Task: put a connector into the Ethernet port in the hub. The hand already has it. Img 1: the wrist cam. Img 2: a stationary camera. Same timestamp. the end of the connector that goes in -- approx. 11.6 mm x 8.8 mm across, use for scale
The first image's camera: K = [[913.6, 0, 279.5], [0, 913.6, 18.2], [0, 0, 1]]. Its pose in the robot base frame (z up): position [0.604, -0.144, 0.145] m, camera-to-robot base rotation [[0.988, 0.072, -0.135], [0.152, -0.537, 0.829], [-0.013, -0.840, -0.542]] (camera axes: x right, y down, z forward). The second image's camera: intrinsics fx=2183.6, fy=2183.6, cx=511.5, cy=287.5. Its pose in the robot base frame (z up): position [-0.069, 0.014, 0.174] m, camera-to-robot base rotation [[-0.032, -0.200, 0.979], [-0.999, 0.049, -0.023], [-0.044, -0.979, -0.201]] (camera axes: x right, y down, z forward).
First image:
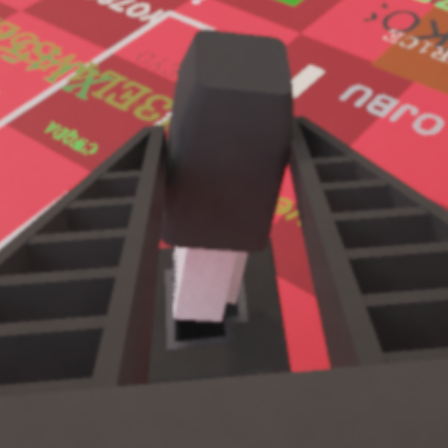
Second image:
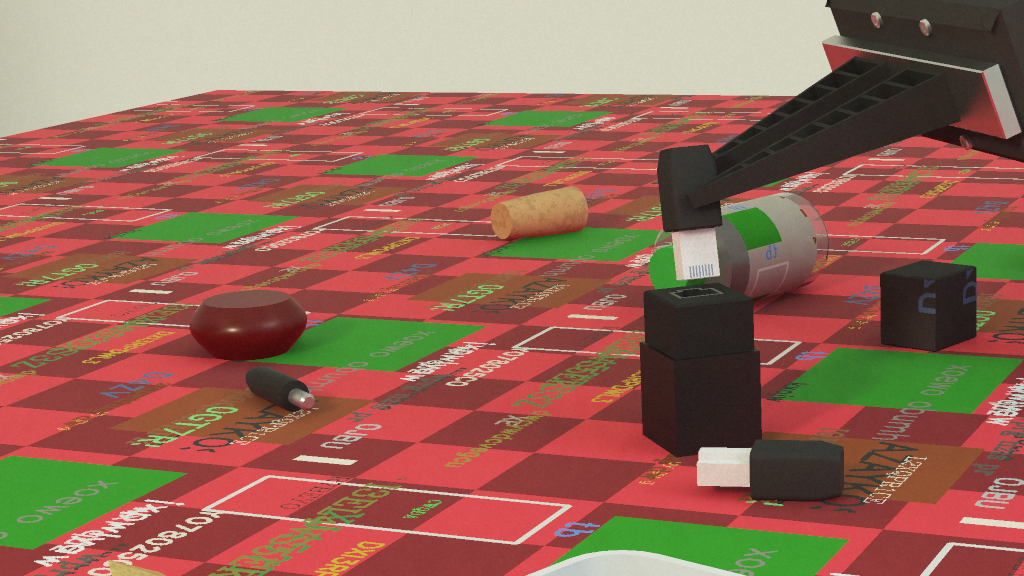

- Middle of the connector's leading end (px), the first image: (196, 288)
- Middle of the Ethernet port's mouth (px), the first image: (198, 304)
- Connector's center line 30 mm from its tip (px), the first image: (229, 124)
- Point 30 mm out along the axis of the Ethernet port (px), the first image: (184, 148)
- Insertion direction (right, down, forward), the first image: [0.01, 0.84, 0.54]
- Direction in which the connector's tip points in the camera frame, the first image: [-0.19, 0.84, 0.51]
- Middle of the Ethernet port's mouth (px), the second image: (696, 293)
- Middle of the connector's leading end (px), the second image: (698, 278)
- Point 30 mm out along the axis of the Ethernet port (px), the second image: (693, 195)
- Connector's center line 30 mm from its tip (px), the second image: (687, 180)
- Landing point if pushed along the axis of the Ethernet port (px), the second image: (698, 293)
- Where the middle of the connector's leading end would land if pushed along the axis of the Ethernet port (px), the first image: (198, 309)

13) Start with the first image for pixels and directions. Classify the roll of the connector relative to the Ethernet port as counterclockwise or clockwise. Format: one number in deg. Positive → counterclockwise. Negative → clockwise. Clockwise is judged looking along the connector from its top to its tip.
-2

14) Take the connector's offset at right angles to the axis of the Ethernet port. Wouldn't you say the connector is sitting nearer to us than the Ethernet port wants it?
Yes

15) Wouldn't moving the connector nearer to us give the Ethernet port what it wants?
No

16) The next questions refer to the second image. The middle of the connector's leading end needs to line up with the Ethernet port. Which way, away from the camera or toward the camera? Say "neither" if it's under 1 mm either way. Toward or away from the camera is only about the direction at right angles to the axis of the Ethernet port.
neither
